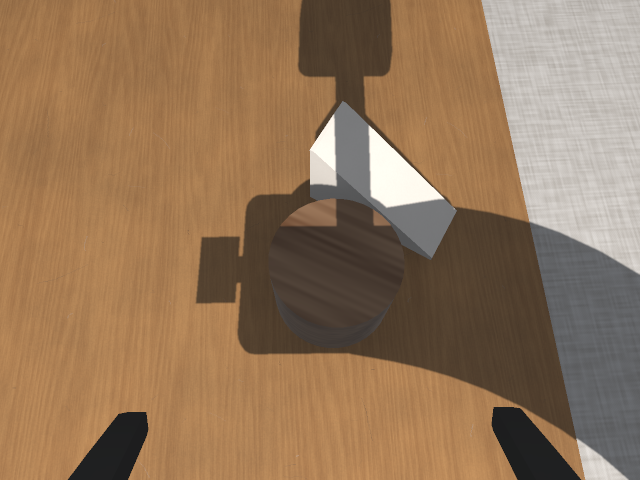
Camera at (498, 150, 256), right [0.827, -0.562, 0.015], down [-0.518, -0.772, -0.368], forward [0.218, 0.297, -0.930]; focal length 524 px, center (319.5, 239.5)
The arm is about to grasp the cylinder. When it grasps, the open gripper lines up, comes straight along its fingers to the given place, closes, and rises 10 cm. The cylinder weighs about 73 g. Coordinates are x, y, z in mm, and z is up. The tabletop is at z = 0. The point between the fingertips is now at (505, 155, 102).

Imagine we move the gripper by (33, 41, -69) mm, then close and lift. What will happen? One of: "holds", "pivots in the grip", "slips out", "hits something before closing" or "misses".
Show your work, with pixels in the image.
Open fingertips: (218, 299) and (437, 297)
Their height above the table: 33 mm
Way in: clear.
The fingers overlap it by 21 mm from their tips.
Width at the pads: 52 mm
Once gripped, the pads press on it about 25° from head-on.
Weight: about 73 g
Center of mass: (334, 276)
The pads can hold that.
Answer: holds
